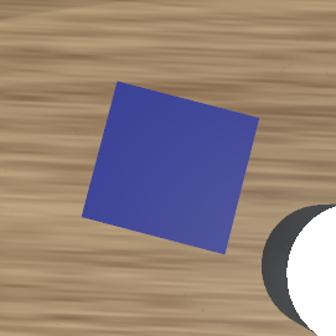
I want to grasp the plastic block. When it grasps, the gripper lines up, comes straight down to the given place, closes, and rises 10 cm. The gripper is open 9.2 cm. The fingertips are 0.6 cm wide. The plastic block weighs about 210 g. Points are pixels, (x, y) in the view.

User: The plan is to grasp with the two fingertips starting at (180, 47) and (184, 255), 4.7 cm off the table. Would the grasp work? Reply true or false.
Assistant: true
